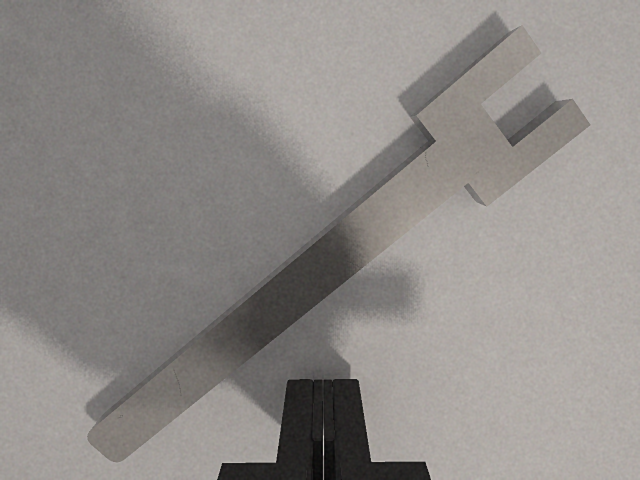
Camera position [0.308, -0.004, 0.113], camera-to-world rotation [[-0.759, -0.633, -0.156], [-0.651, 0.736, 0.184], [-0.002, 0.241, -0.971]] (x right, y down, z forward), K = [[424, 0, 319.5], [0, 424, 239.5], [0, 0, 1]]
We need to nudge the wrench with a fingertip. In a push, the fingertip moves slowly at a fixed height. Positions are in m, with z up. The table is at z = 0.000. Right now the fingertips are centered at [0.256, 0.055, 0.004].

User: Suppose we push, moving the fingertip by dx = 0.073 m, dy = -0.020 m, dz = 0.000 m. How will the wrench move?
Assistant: It slides, and turns clockwise by about 40° (seen from above).
